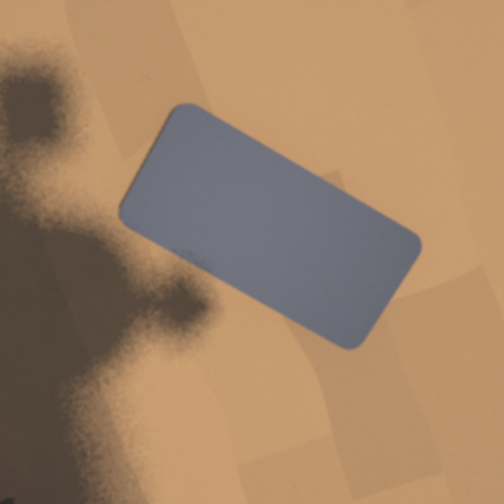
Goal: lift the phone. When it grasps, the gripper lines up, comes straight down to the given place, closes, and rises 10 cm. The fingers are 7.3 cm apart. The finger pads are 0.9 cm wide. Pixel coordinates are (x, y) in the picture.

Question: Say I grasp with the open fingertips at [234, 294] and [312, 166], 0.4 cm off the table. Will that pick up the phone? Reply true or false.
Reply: true
